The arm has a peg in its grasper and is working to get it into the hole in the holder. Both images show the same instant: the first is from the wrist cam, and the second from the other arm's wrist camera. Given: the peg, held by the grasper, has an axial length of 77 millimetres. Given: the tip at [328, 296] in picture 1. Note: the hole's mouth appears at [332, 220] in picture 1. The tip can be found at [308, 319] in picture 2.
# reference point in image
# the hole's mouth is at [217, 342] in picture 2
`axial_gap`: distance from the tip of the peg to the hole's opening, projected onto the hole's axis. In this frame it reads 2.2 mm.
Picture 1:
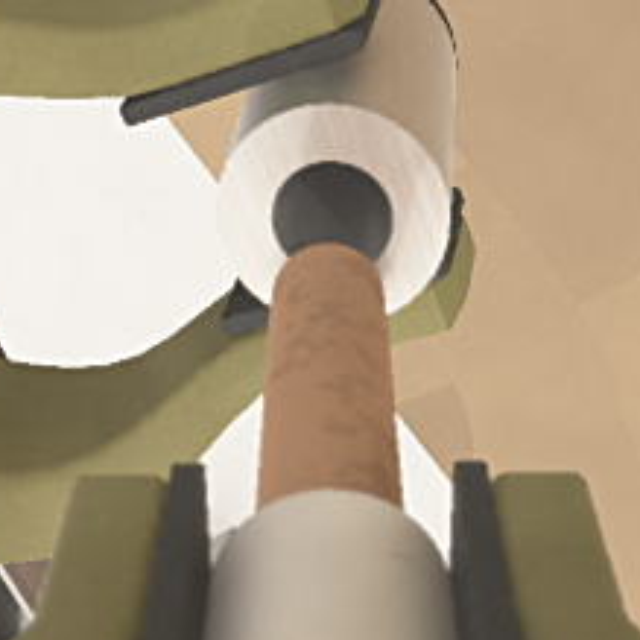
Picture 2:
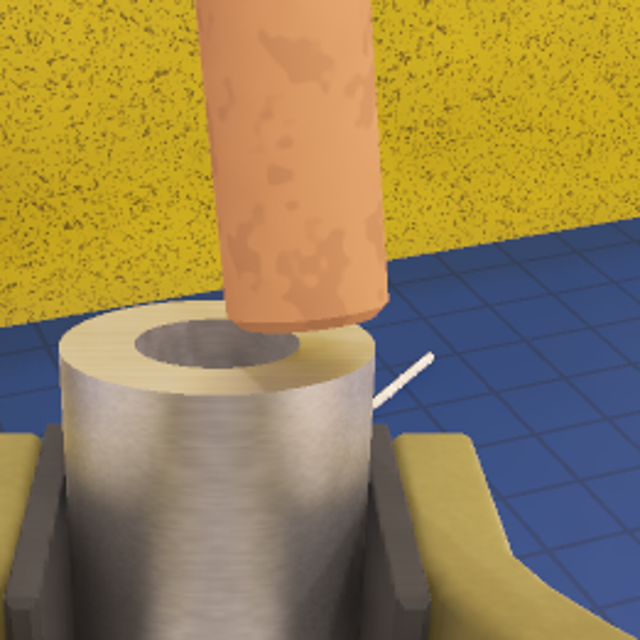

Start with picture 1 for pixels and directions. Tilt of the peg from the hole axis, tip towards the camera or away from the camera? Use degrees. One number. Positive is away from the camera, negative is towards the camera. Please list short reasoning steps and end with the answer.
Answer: If it were straight, the peg would be seen about 28° from end-on
It's seen about 20° from end-on
Its back end leans 28 - 20 = 8° towards the camera, so its tip points away from the camera
=> 8

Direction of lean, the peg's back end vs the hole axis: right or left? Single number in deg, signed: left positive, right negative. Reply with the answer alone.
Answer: -3

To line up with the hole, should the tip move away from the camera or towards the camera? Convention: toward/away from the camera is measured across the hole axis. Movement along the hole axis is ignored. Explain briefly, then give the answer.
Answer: Picture 1: tip at [328, 296], hole at [332, 220]
Picture 2: tip at [308, 319], hole at [217, 342]
Let g be the gap along the axis, d the offset away from picture 1's camera, and s the offset to the right in picture 1
s ≈ 0.7 mm
In picture 1 it looks 6.5 mm out along the axis: 0.43 g + 0.9 d - 0.01 s = 6.5
In picture 2 it looks 1.4 mm out along the axis: 0.96 g - 0.15 d + 0.26 s = 1.4
Solving: g = 2.2 mm, d = 6.2 mm
=> Towards
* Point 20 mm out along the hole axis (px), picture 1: [313, 334]
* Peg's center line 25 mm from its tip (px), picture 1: [329, 411]
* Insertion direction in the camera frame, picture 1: [0.07, -0.67, 0.74]
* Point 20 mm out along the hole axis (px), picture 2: [217, 10]
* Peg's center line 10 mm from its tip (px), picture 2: [294, 153]
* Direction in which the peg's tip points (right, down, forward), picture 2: [0.10, 0.94, 0.34]
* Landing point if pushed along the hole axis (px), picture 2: [306, 353]
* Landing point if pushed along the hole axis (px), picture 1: [330, 284]
